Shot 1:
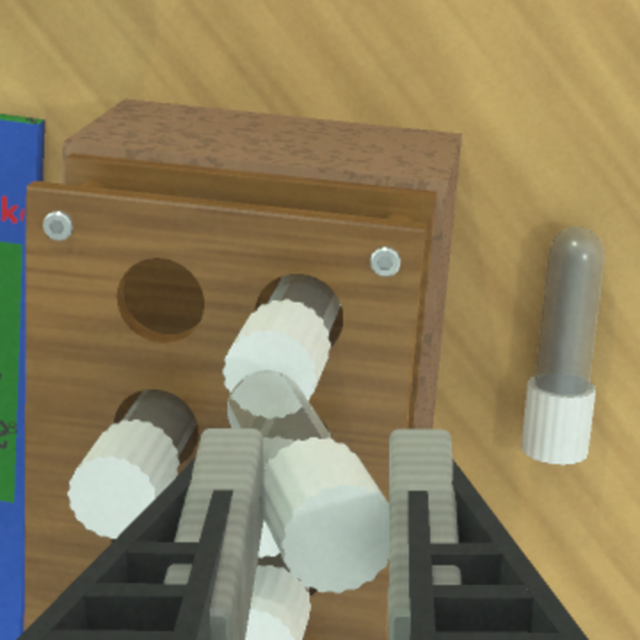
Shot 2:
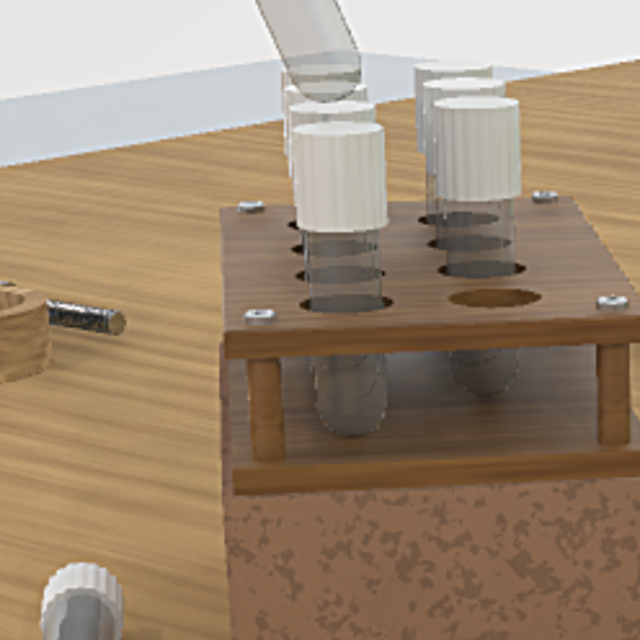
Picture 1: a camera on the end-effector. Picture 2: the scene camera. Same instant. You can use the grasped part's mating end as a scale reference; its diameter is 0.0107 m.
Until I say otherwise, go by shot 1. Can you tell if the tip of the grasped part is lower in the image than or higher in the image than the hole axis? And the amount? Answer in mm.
lower, 3.4 mm
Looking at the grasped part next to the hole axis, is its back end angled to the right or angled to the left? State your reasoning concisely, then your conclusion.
Tip at (259, 395)
30 mm back along its center line: (307, 481)
If it were straight, that would be at (213, 487)
The difference has a component of 91.7 px to the right
At about 8.17 px/mm, that's 91.7 / 8.17 = 11.2 mm
Its back end leans asin(11.2 / 30) = 22° that way, so its tip points to the left
So: right
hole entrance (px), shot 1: (160, 300)
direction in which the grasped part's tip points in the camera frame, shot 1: [-0.28, -0.30, 0.91]
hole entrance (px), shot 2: (494, 297)
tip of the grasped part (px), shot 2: (340, 99)
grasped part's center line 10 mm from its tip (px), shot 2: (311, 34)
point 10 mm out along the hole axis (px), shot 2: (492, 231)
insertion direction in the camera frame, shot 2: [0.01, 0.93, 0.36]
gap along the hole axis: 29.8 mm
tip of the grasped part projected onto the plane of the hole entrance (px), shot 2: (350, 301)
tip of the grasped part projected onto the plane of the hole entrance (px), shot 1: (294, 326)
